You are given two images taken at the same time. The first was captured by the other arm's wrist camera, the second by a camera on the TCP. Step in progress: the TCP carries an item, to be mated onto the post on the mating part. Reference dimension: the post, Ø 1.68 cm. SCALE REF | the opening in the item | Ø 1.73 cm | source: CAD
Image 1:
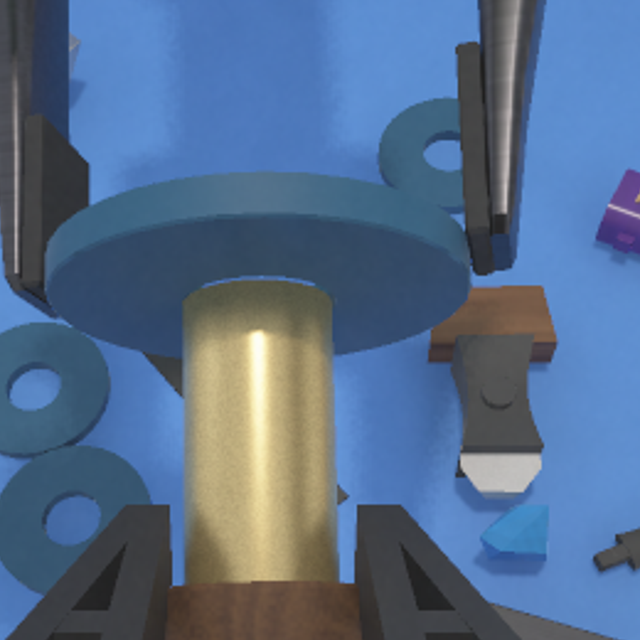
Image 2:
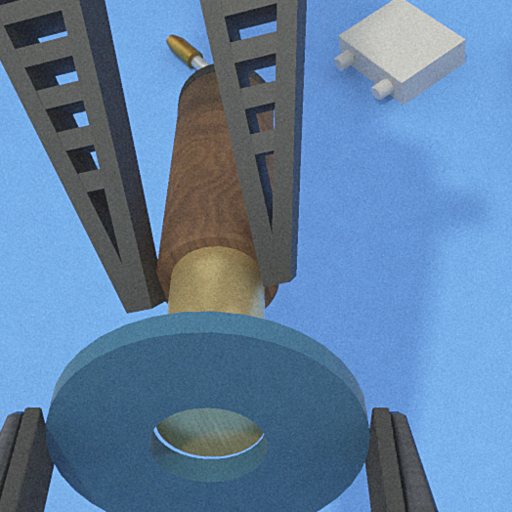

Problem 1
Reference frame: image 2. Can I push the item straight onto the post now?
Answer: Yes. It's lined up and straight, so guide it straight on.
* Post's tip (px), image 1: (257, 306)
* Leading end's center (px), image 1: (258, 304)
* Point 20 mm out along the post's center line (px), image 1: (254, 140)
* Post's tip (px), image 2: (210, 422)
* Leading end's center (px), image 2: (209, 423)
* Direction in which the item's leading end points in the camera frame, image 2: [0.00, -0.63, 0.77]
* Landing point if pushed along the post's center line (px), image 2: (209, 422)
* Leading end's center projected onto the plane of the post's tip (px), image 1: (259, 305)
